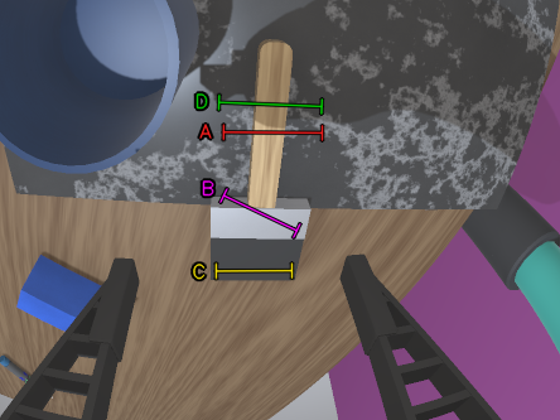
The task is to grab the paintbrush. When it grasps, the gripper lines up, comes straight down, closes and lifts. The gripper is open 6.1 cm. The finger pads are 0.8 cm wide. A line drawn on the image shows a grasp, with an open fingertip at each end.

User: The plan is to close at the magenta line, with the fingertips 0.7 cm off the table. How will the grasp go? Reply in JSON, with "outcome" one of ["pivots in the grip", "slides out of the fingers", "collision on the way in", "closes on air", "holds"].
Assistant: {"outcome": "collision on the way in"}
